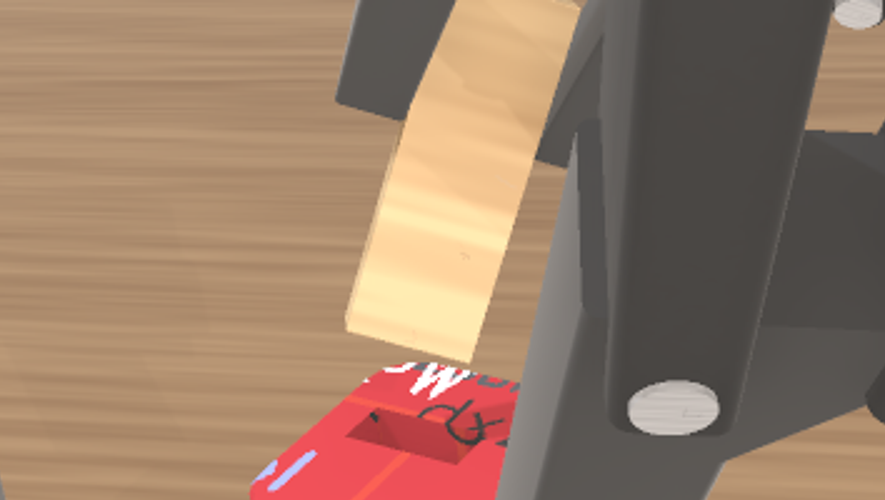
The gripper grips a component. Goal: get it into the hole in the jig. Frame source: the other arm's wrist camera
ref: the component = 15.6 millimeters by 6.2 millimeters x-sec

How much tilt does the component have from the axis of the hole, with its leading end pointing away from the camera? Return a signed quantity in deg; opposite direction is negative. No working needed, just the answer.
-12
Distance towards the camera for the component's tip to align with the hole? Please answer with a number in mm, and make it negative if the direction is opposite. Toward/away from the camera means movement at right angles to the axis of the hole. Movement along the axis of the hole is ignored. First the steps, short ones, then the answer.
Leading end at (406, 340), hole at (415, 435)
Gap along the axis ≈ 13.3 mm
Pushed straight in, it lands at (418, 432)
Its miss has a component of 2.8 px farther from the camera
Scale that way ≈ 4.23 px/mm
Offset = 2.8 / 4.23 = 0.7 mm
So: 0.7
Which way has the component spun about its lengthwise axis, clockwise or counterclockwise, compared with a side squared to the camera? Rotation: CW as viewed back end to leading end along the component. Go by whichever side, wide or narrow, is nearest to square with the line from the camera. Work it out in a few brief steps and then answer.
Across its leading end, its midline runs from (345, 324) to (467, 357)
Square to the camera, that would run from (345, 322) to (467, 359)
So it's rolled about 7° counterclockwise
So: counterclockwise
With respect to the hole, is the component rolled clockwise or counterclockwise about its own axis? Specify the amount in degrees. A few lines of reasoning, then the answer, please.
Across its leading end, its midline runs from (345, 324) to (467, 357)
Matched to the hole, that would run from (355, 316) to (459, 365)
So it's rolled about 35° counterclockwise
So: 35° counterclockwise
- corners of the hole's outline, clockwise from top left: (344, 436), (376, 407), (487, 434), (456, 465)
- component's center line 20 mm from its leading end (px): (453, 184)
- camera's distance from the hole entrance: 25.1 cm
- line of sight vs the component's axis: 74°
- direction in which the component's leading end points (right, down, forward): [-0.28, 0.88, 0.38]
